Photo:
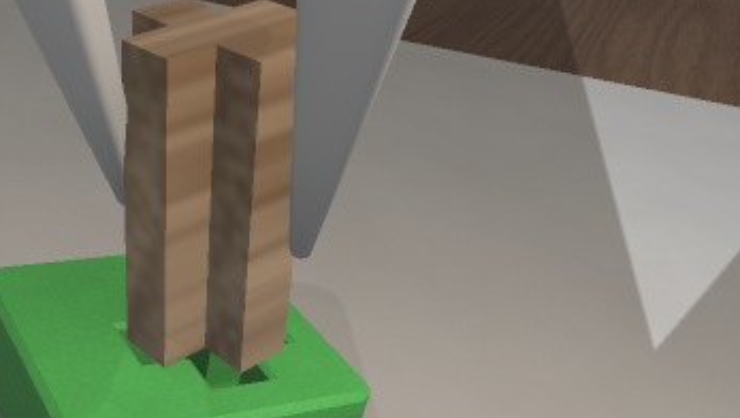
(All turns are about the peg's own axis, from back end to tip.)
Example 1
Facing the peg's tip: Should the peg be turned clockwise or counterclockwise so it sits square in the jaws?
Clockwise
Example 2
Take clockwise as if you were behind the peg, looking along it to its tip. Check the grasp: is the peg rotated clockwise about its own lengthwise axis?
Yes
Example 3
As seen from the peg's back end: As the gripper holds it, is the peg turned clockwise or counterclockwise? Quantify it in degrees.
Clockwise, 28.9°
